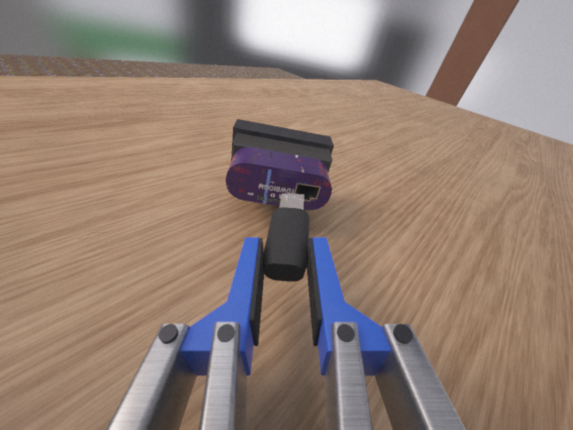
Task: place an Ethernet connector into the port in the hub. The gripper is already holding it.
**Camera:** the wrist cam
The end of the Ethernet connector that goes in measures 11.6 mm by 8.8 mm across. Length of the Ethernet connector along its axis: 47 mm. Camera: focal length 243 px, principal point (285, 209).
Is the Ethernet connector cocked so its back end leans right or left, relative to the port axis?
left

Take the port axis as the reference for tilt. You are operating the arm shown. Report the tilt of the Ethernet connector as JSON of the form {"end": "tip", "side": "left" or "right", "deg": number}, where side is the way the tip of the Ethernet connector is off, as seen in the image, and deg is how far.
{"end": "tip", "side": "right", "deg": 6}

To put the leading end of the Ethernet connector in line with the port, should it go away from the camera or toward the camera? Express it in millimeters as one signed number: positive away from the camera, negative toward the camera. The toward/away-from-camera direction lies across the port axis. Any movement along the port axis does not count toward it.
+3

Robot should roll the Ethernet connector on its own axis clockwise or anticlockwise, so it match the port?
clockwise
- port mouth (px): (307, 191)
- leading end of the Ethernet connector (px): (293, 198)
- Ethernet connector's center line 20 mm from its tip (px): (289, 224)
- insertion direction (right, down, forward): [0.00, -0.62, 0.79]
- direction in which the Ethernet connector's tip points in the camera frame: [0.10, -0.63, 0.77]
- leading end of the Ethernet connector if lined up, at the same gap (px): (308, 201)
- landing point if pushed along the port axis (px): (292, 188)
